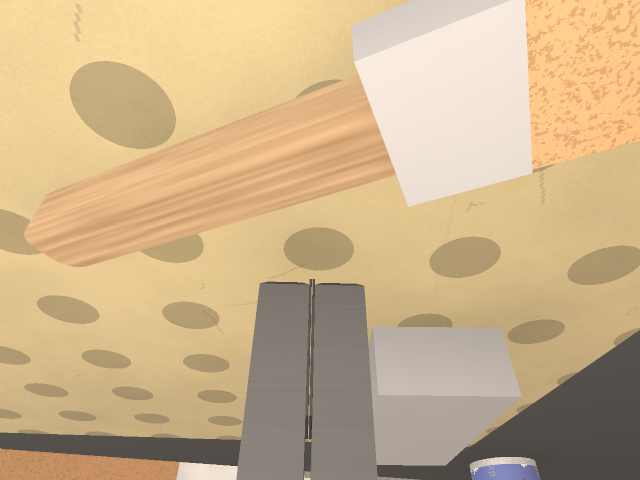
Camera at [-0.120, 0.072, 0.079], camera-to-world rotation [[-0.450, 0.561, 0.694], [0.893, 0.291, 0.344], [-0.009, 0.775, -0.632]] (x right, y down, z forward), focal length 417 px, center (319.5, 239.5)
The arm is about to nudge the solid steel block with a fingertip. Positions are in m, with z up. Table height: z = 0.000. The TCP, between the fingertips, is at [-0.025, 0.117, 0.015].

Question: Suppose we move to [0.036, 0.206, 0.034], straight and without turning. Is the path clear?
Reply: No.
